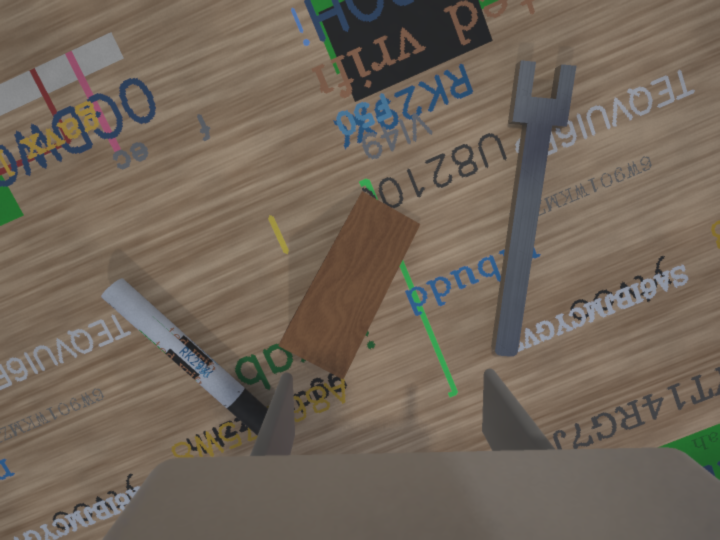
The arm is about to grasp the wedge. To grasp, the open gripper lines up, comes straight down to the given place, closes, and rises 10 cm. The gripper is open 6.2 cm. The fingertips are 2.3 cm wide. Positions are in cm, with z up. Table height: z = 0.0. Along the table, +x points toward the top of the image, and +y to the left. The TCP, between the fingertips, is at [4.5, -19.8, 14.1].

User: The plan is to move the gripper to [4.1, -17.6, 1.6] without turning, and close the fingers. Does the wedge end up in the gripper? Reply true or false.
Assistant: true

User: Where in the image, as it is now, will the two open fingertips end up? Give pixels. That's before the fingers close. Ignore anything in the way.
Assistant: [283, 315] and [388, 313]

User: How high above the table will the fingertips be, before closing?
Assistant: 1.6 cm

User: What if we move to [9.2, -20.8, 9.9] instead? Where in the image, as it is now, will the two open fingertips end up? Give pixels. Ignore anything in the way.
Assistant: [330, 247] and [485, 245]

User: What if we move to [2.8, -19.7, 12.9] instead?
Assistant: [295, 434] and [467, 430]
